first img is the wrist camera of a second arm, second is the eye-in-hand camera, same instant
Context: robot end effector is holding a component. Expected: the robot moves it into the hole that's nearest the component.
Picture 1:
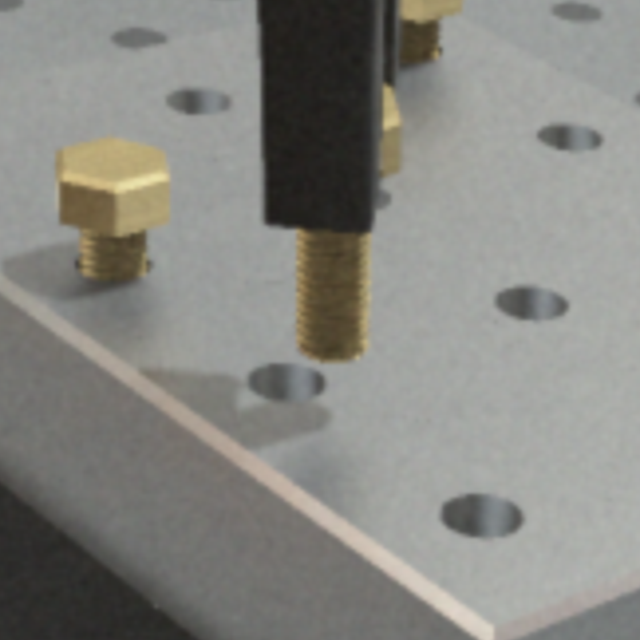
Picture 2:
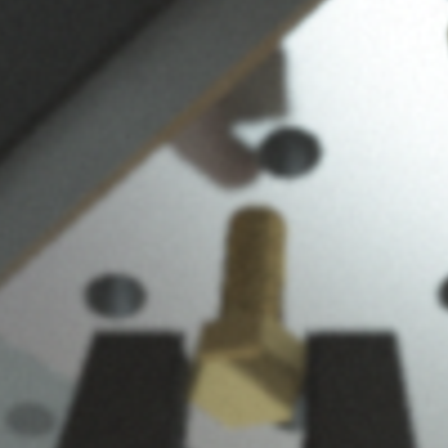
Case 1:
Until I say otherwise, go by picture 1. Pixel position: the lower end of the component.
(332,345)
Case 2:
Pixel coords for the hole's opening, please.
(286,382)
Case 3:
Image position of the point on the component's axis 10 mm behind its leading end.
(333,265)
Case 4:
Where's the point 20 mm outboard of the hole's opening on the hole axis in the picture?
(290,216)
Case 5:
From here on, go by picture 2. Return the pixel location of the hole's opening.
(289,153)
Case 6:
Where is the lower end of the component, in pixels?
(257,225)
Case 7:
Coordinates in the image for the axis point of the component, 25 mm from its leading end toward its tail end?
(247,366)
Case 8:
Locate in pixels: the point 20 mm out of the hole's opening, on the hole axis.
(300,257)
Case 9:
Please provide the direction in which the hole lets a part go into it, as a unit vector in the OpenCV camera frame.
[-0.09, -0.72, 0.69]
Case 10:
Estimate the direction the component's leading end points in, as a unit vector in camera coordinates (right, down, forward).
[0.00, -0.72, 0.70]
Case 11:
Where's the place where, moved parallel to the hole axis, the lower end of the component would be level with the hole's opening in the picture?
(254,187)
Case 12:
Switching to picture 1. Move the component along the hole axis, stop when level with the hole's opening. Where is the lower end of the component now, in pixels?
(330,407)
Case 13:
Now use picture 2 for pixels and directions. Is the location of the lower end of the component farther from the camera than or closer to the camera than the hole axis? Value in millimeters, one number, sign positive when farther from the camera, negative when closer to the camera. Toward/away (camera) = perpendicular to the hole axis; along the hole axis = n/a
5
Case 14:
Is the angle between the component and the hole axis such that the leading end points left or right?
Right
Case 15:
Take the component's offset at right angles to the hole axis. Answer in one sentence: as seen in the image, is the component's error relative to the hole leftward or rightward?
Its error is leftward.
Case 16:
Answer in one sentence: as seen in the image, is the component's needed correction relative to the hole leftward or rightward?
Its needed correction is rightward.
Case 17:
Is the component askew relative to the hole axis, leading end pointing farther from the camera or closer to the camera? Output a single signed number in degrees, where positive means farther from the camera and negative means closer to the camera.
1
